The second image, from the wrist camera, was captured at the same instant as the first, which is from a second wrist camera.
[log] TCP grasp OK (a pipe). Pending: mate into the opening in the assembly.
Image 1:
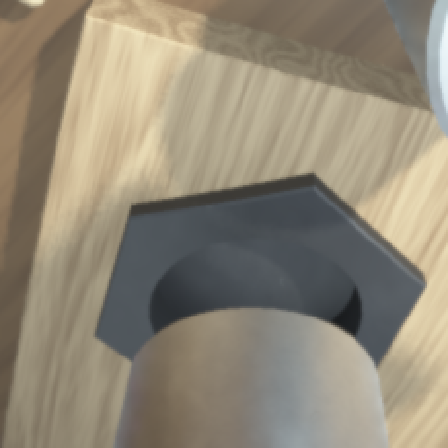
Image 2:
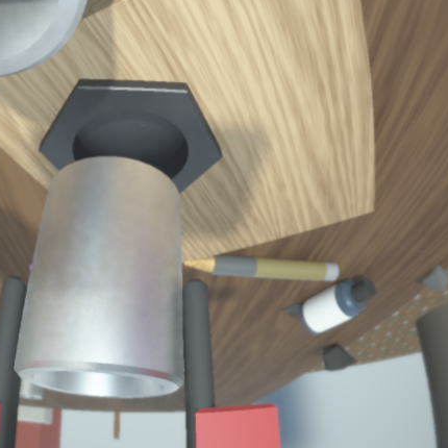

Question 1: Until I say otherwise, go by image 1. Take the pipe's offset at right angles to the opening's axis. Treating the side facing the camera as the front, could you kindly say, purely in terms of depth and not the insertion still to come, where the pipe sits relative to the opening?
In front of it

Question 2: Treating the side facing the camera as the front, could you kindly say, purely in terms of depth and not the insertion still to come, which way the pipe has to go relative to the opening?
Toward the back

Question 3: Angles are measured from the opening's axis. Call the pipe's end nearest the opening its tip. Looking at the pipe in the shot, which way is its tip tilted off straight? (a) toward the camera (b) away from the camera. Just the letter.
b

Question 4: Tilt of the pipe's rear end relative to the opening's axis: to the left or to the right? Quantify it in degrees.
1° left
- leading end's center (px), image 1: (253, 395)
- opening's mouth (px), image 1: (255, 319)
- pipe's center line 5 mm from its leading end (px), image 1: (252, 422)
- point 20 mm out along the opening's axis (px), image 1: (254, 414)
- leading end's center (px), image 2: (113, 202)
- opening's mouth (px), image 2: (130, 154)
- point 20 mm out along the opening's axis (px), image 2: (128, 209)
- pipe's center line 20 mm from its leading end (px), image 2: (107, 272)
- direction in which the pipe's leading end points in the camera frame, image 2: [0.03, -0.79, 0.62]
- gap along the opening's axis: 20.4 mm
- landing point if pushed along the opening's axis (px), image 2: (117, 145)
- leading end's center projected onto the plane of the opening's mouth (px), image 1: (254, 297)

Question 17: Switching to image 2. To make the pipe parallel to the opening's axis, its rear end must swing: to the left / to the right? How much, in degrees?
2° right

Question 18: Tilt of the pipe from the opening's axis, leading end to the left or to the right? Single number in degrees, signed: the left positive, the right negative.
-2

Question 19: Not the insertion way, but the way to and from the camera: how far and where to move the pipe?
3.2 mm farther from the camera

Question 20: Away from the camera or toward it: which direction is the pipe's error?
Toward the camera.

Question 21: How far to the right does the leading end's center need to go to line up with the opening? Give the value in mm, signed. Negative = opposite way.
3.9

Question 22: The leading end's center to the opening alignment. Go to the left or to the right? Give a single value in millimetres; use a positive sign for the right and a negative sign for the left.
3.9
